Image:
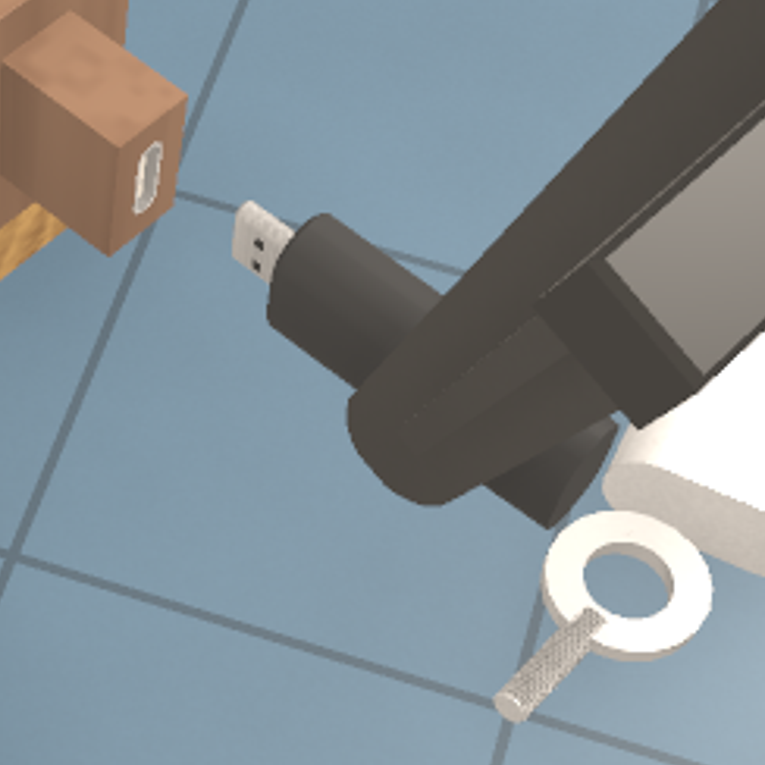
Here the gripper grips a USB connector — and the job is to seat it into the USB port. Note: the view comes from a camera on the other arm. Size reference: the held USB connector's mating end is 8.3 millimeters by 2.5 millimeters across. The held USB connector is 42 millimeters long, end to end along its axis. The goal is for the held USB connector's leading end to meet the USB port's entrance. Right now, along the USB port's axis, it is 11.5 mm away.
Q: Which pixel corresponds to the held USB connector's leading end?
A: (239, 227)

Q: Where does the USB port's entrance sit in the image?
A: (147, 178)

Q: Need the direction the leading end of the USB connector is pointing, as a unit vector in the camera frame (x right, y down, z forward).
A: [-0.73, -0.63, 0.26]

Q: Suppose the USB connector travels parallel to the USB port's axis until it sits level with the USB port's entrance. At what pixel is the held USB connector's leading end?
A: (153, 163)

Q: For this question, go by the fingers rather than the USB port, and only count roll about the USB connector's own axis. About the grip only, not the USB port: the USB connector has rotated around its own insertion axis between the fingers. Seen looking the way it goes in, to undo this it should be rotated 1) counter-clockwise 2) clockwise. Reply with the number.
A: 2

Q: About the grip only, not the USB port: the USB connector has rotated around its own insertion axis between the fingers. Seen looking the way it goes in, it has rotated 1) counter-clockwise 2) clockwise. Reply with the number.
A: 1

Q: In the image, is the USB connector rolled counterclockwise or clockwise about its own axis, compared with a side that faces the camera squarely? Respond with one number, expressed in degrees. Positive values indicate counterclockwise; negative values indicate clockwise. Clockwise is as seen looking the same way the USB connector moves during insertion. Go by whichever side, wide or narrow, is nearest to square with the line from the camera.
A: -30

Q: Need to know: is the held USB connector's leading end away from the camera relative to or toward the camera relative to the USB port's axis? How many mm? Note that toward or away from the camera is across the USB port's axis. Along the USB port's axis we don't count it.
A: Toward, 1 mm

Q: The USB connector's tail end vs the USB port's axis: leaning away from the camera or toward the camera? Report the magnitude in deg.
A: Away, 3°
